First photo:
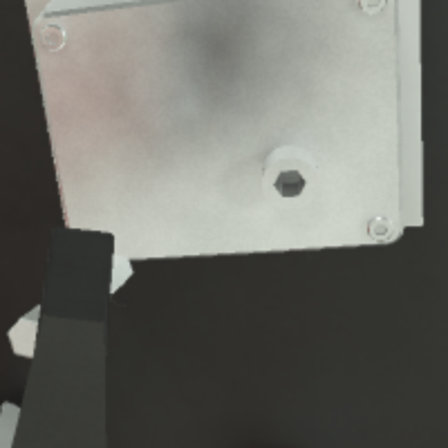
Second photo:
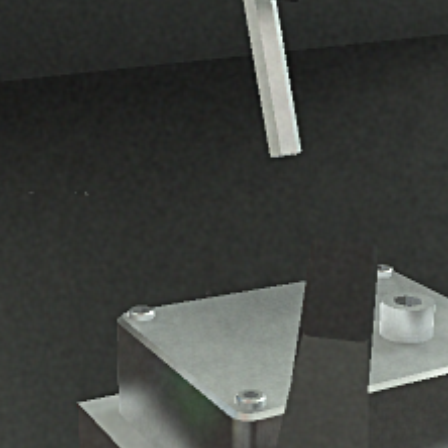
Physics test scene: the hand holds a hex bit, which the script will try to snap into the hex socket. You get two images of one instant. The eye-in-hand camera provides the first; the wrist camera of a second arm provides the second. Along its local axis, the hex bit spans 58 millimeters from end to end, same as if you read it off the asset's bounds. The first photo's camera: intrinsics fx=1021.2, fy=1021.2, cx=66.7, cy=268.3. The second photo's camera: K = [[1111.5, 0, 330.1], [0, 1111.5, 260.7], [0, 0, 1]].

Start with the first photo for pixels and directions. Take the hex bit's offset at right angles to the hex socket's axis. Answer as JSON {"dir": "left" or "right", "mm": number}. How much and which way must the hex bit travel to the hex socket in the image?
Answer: {"dir": "right", "mm": 34}
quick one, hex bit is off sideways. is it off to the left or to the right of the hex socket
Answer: to the left
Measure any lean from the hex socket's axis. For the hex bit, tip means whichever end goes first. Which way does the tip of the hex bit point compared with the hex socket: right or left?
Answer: Right
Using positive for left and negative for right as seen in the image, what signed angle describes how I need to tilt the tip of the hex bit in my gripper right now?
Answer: 7°
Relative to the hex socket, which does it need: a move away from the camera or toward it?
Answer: toward
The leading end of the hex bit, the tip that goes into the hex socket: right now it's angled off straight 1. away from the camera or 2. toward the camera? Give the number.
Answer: 1
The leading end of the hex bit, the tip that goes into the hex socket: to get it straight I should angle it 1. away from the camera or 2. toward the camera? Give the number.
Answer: 2
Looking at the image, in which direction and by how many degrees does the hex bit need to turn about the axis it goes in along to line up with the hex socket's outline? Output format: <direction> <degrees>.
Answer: counterclockwise 16
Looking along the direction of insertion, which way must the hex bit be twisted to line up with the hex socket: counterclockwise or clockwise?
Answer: counterclockwise
